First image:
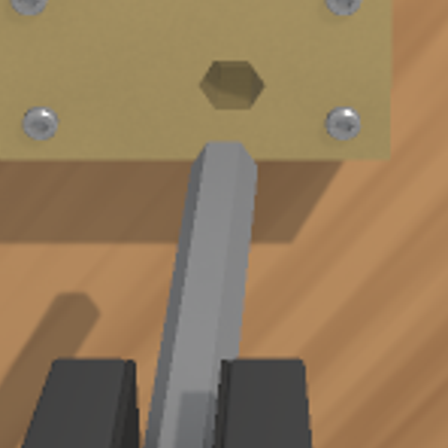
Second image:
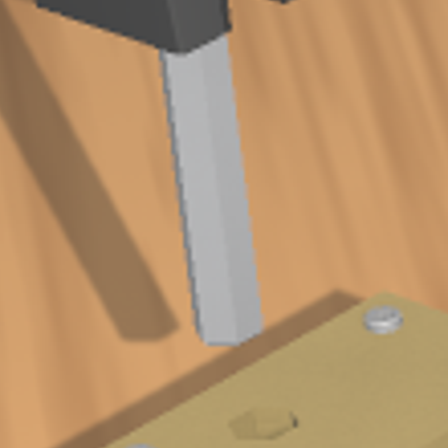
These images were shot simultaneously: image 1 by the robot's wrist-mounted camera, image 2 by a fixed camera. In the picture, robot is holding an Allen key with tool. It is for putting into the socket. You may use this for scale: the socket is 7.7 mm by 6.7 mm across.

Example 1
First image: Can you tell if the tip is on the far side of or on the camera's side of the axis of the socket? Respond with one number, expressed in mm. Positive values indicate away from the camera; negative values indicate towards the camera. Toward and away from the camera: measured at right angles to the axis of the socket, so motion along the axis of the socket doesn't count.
+4
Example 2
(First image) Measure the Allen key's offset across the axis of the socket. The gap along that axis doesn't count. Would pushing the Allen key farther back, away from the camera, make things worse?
Yes
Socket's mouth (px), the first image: [231, 85]
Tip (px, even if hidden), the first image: [225, 163]
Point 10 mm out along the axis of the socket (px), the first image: [225, 139]
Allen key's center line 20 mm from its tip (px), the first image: [206, 296]
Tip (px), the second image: [229, 333]
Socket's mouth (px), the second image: [263, 423]
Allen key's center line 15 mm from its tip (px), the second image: [212, 202]
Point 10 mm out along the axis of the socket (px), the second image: [251, 338]
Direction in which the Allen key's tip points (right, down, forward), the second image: [0.04, 0.90, 0.43]
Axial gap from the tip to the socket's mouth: 9 mm
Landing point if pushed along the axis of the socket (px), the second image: [240, 413]
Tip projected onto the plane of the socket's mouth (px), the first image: [231, 111]
